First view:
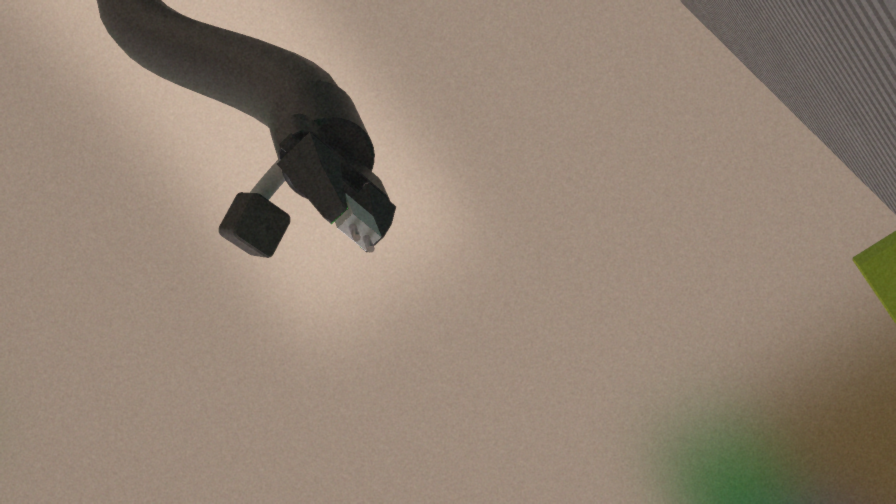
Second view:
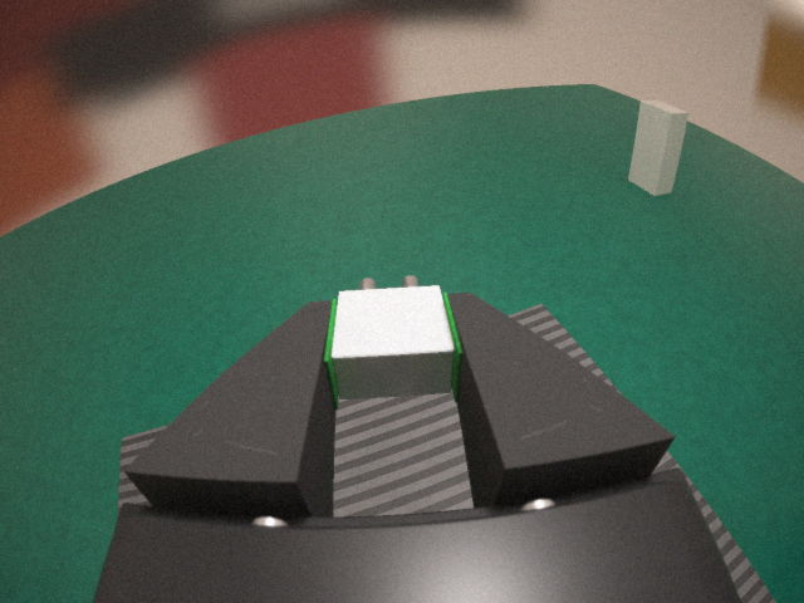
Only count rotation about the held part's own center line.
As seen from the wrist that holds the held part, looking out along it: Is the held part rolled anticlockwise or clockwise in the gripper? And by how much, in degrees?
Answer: 0°
